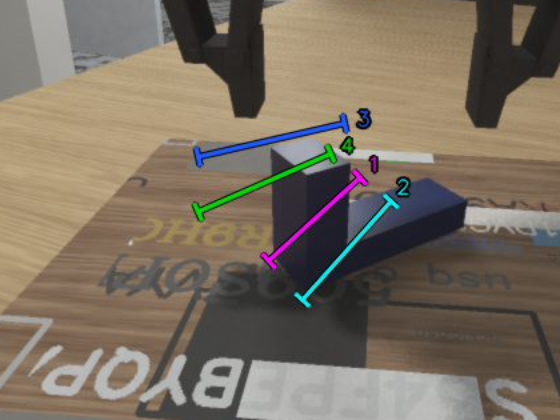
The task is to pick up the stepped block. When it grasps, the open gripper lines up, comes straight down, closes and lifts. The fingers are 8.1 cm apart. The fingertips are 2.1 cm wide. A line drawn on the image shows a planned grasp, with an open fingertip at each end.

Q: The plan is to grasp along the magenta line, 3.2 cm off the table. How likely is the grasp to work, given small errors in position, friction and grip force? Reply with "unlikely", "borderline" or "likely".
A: likely
